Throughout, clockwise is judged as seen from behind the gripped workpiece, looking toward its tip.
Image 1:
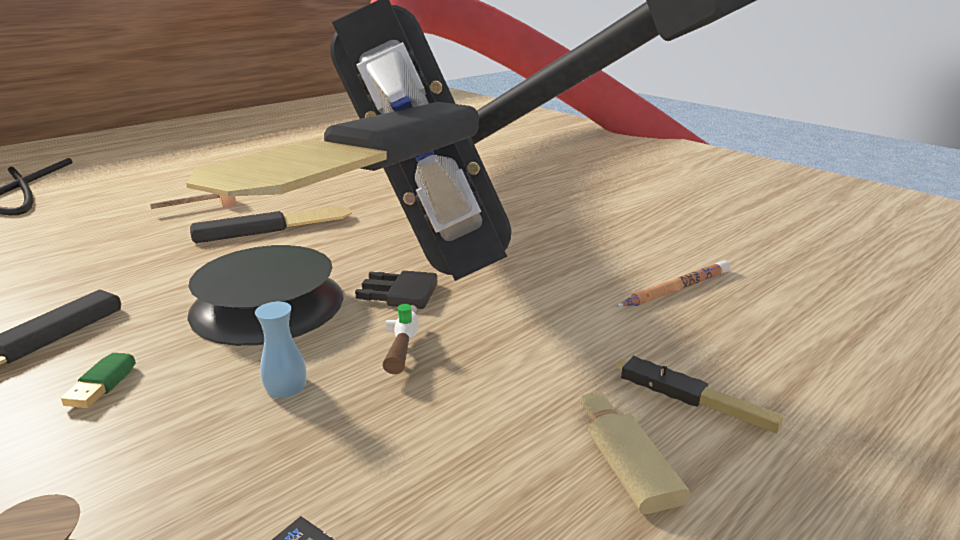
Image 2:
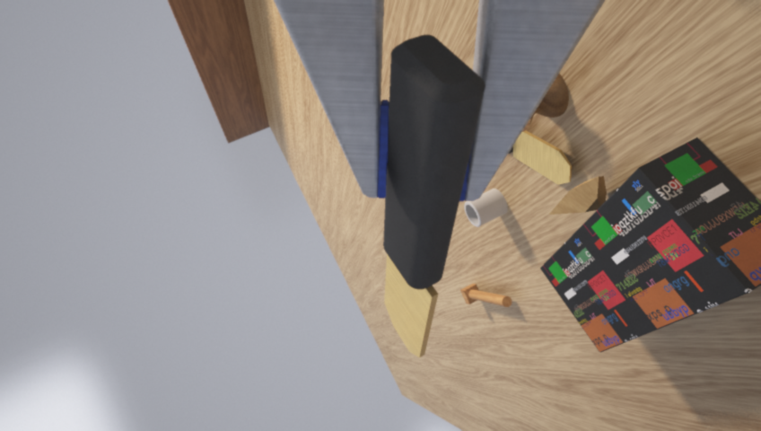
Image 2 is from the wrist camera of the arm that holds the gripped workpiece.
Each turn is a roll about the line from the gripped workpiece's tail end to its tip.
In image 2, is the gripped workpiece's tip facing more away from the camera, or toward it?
Away
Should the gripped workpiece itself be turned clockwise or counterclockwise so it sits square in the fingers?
Clockwise
